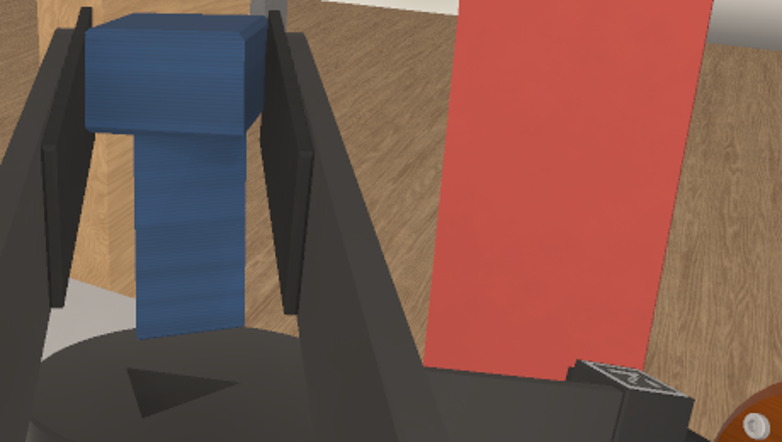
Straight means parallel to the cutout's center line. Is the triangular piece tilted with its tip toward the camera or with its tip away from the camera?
It's tilted 6° with its tip away from the camera.
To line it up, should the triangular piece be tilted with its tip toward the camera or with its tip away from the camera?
Tilt it 6° with its tip toward the camera.
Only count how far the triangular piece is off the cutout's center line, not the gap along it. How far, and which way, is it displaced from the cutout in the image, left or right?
2 mm right
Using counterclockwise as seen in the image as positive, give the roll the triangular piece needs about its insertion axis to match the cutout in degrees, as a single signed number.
24
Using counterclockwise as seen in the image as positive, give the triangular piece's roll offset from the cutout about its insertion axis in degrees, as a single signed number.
-24
